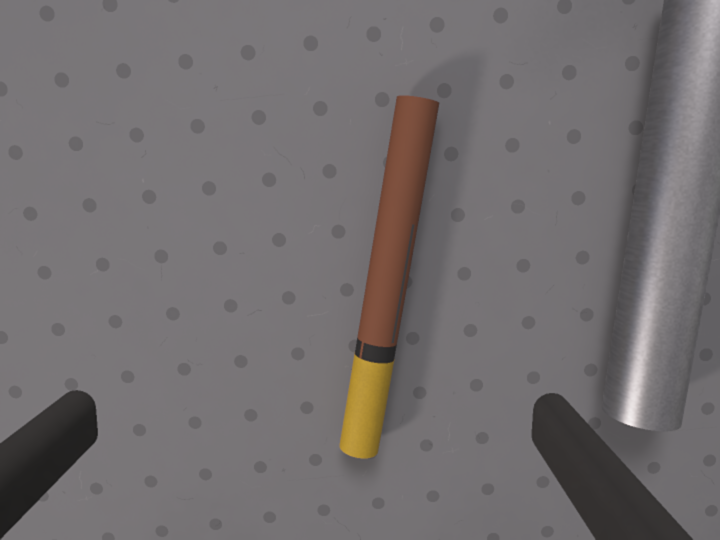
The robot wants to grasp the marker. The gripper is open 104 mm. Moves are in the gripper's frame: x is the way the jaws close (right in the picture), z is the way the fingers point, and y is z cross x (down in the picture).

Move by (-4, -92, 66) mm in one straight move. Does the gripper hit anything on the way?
No.

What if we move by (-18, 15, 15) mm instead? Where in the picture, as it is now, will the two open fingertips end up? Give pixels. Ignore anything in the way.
(60, 446) and (446, 448)

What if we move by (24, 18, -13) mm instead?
(184, 524) and (654, 526)

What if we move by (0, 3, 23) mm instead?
(135, 392) and (506, 394)

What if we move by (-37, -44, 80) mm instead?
(86, 211) and (371, 213)

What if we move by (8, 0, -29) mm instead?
(71, 485) and (622, 488)
